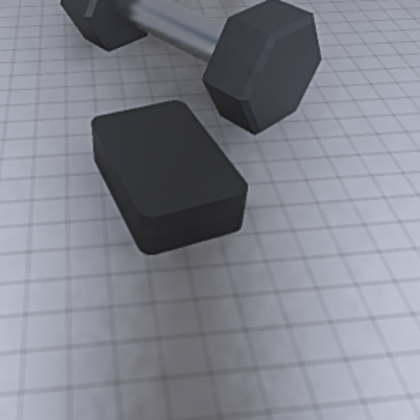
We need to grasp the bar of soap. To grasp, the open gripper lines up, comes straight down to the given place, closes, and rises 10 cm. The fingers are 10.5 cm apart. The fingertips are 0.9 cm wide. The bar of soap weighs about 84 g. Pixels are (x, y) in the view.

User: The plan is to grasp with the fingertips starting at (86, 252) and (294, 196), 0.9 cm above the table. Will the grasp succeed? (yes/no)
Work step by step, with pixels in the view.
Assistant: Way in: clear.
The fingers overlap it by 1.6 cm from their tips.
Width at the pads: 5.2 cm
Once gripped, the pads press on it head-on.
Weight: about 84 g
Center of mass: (164, 171), 3.6 cm horizontally from the middle of where it's gripped
The pads can hold that.
Answer: yes
